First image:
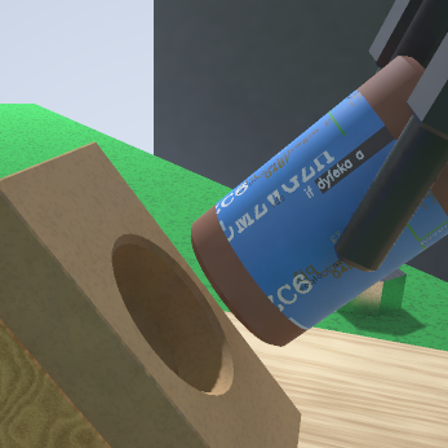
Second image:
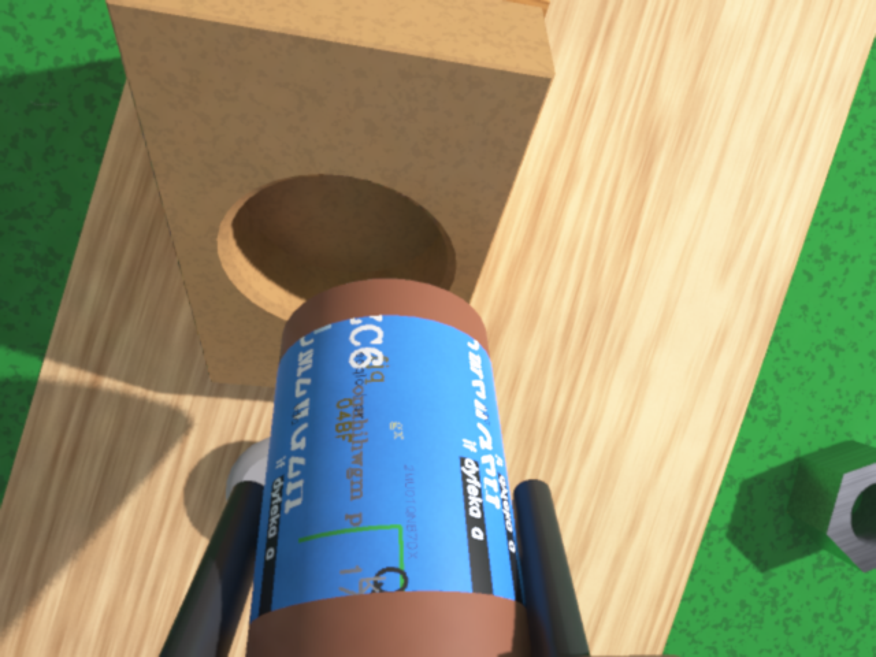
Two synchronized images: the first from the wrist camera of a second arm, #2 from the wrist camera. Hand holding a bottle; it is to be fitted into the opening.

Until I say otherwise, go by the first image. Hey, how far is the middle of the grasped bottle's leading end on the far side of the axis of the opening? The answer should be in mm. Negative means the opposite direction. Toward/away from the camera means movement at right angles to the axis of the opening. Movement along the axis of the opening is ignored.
12.8

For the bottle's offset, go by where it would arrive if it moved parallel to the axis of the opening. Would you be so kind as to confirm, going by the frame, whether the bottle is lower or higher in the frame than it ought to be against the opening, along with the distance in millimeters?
Lower, 3.3 mm

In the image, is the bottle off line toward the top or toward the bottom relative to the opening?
Toward the bottom

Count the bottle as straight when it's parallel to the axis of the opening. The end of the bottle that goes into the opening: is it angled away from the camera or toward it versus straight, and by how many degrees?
Toward the camera, 3°
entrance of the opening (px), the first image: [177, 313]
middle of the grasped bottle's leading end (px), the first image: [236, 287]
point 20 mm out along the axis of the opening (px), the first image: [231, 275]
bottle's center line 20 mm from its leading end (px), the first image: [289, 246]
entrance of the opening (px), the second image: [339, 266]
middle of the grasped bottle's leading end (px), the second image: [385, 339]
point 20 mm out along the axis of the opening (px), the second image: [330, 338]
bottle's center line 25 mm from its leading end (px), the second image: [387, 440]
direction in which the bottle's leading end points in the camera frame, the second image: [-0.07, -0.80, 0.60]
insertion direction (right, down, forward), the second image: [0.00, -0.82, 0.57]
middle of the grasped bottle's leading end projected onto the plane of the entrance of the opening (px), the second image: [388, 287]
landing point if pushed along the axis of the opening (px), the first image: [196, 313]
